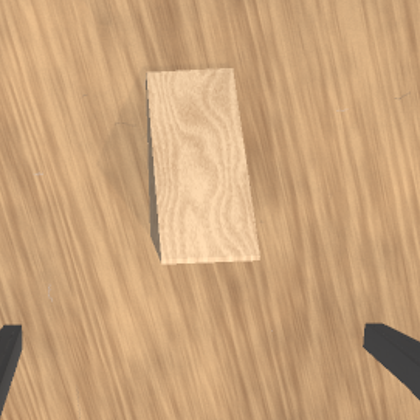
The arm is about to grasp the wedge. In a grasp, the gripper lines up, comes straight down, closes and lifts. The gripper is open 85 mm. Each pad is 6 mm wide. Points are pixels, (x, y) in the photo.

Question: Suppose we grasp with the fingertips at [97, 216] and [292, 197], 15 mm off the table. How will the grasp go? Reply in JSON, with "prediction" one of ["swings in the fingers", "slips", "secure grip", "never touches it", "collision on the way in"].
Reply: {"prediction": "secure grip"}
